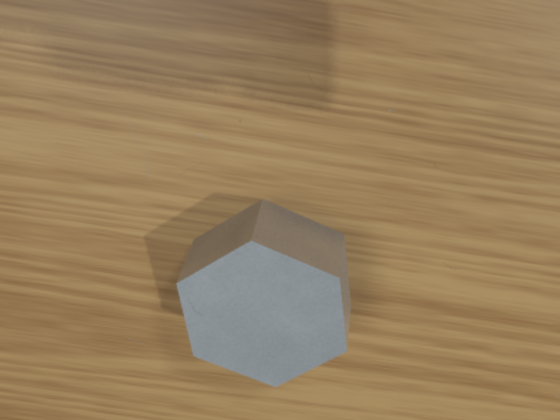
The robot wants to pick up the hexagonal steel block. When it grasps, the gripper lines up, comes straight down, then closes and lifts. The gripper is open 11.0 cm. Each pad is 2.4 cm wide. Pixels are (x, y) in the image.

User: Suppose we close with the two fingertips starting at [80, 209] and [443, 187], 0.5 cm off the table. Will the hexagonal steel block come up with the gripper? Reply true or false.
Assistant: false
